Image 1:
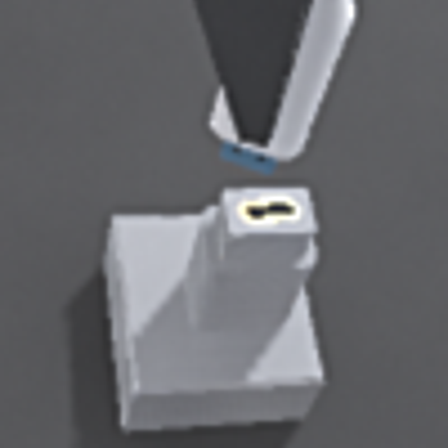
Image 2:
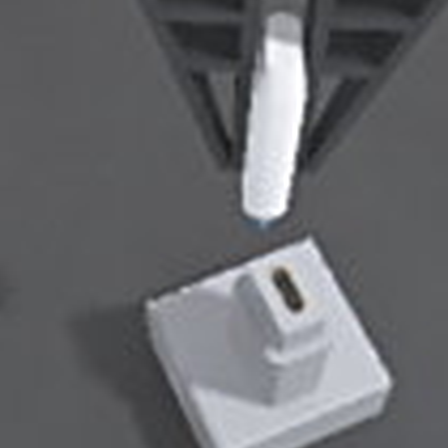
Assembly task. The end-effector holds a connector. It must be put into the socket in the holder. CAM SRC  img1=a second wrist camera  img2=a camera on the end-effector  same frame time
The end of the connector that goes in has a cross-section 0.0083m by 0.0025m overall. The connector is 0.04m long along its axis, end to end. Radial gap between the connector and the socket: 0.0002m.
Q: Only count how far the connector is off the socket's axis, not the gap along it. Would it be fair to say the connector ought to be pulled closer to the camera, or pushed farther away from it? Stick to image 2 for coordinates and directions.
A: pulled

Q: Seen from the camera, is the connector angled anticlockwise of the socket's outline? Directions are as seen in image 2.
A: No

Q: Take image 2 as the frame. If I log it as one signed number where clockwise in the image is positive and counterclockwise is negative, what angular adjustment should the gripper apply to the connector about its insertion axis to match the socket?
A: -26°

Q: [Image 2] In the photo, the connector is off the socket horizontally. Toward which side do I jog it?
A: The right side

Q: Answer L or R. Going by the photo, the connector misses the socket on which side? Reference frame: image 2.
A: L

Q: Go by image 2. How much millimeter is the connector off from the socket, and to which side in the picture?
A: 6.5 mm to the left
